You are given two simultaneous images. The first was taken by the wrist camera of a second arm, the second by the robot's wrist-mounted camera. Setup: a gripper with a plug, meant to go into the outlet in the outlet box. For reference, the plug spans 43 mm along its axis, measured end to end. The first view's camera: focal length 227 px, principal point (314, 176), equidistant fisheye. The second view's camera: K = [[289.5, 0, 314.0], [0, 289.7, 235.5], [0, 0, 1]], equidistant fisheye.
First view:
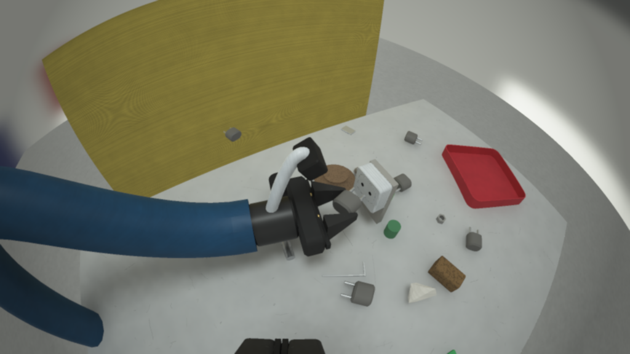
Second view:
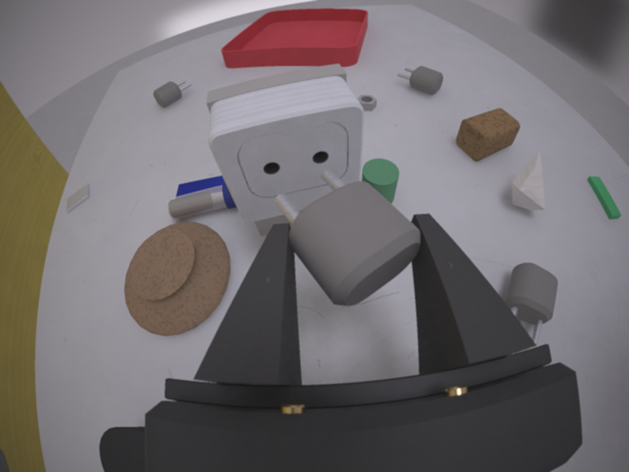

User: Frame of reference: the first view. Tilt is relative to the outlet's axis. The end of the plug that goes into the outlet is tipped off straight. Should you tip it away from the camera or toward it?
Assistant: toward
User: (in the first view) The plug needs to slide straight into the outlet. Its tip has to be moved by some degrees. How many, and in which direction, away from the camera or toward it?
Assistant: 13 degrees, toward the camera.
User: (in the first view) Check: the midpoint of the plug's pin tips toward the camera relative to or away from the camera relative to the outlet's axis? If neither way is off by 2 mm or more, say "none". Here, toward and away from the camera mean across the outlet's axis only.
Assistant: none
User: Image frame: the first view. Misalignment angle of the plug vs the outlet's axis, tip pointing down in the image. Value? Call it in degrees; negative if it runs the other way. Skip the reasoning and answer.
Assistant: -16
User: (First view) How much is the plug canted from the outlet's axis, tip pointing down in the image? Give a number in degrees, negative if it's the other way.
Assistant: -16
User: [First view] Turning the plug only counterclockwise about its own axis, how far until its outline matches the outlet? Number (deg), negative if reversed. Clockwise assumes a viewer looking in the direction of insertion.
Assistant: 0
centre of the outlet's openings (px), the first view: (366, 189)
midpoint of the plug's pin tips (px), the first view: (359, 191)
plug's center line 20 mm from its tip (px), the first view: (351, 199)
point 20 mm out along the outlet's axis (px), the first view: (354, 193)
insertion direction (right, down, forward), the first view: [0.89, -0.31, 0.32]
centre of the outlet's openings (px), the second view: (296, 162)
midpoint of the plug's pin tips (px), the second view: (302, 185)
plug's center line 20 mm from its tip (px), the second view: (336, 221)
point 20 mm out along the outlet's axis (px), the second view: (307, 202)
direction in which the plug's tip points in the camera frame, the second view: [-0.55, -0.66, 0.51]
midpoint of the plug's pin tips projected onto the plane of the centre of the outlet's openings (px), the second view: (296, 162)
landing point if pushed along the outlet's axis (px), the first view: (366, 189)
